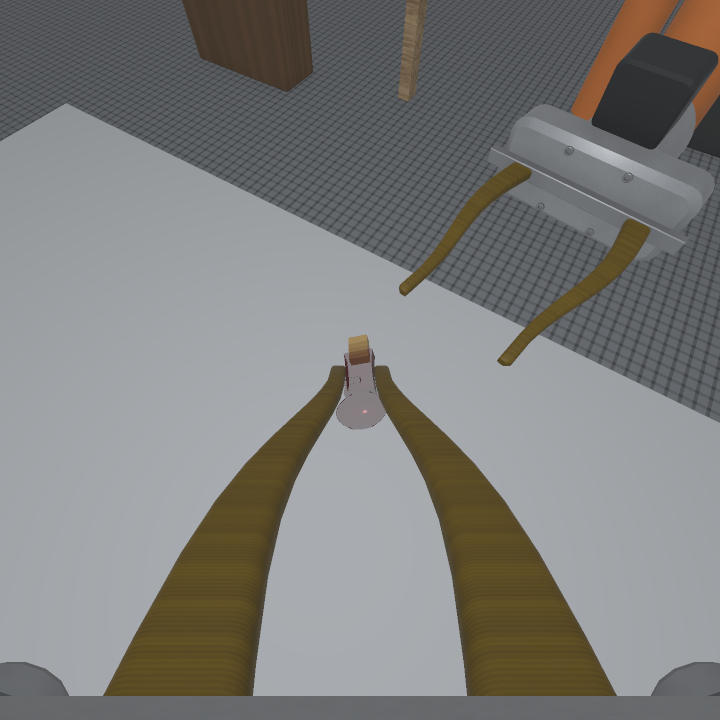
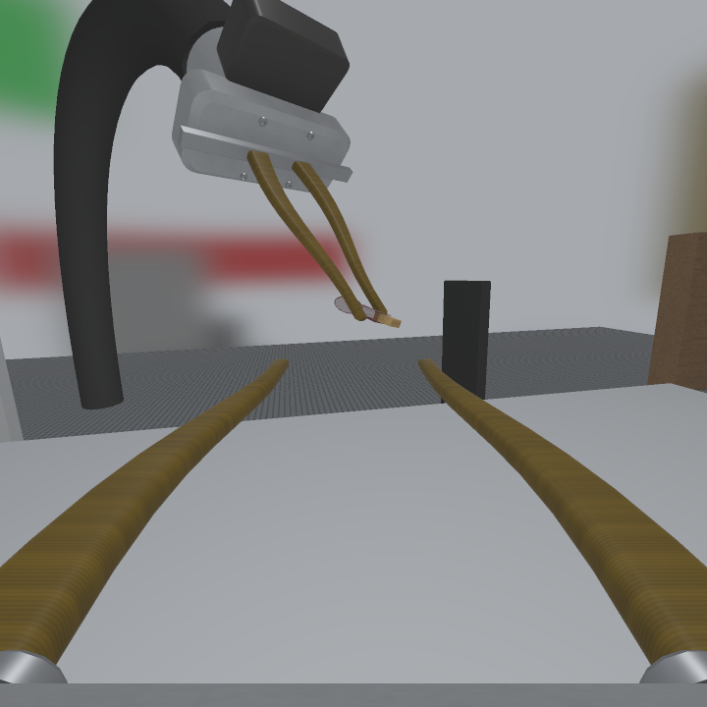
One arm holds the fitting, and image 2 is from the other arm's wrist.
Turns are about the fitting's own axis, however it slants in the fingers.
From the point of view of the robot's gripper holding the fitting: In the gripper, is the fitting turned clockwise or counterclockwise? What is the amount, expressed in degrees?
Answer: 13.8° counterclockwise
